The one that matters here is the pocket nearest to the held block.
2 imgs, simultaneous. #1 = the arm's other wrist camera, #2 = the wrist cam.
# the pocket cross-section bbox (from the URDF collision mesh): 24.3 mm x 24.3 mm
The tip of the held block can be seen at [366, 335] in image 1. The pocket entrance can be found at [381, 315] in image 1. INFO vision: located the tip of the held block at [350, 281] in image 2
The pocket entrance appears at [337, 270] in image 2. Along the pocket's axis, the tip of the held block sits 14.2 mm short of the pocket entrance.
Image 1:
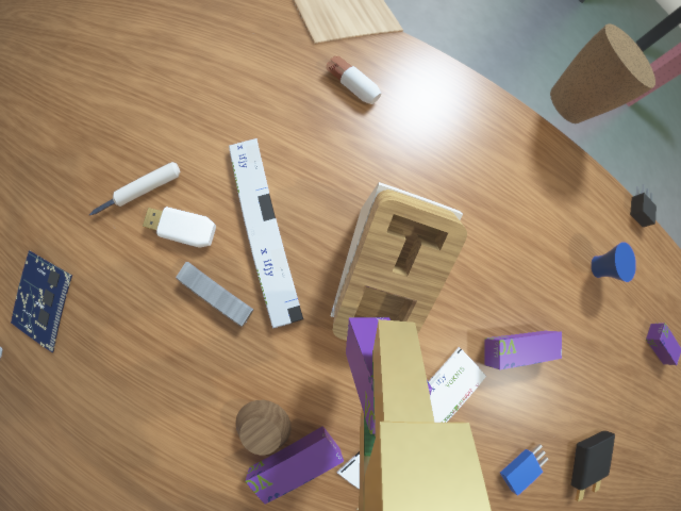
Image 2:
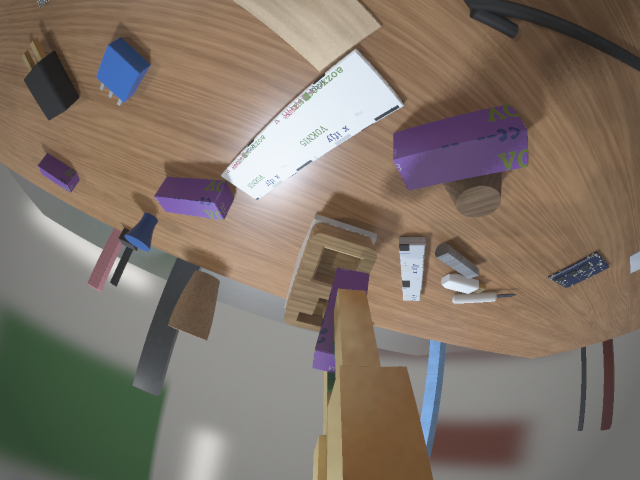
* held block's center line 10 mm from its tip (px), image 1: [371, 346]
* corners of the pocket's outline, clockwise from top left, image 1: [366, 288], [413, 302], [395, 338], [350, 327]
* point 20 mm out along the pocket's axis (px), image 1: [383, 340]
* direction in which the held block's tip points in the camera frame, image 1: [-0.18, -0.27, 0.95]
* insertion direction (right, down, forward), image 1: [0.02, -0.43, 0.90]
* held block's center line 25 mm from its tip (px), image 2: [344, 314]
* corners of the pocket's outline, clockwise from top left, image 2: [325, 248], [362, 260], [348, 290], [313, 280]
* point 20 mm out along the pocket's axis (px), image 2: [338, 289]
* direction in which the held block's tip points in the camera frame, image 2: [0.22, -0.56, 0.80]
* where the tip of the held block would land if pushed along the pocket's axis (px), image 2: [348, 268]
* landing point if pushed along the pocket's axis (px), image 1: [366, 317]

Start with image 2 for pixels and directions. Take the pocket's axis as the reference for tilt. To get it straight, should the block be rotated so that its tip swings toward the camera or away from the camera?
Away from the camera

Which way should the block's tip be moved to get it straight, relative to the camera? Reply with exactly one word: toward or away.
away

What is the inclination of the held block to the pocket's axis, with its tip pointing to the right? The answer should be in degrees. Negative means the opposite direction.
12.6

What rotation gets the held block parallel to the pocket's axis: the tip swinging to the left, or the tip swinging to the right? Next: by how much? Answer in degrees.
12.6° left

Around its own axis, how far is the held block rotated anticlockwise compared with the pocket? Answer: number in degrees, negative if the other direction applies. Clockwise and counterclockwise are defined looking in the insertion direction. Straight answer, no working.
12.3

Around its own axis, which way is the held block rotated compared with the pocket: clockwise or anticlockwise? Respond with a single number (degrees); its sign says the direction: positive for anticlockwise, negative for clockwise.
12.3

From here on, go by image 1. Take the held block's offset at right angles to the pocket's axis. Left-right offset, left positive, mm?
7 mm

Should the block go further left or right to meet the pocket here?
right
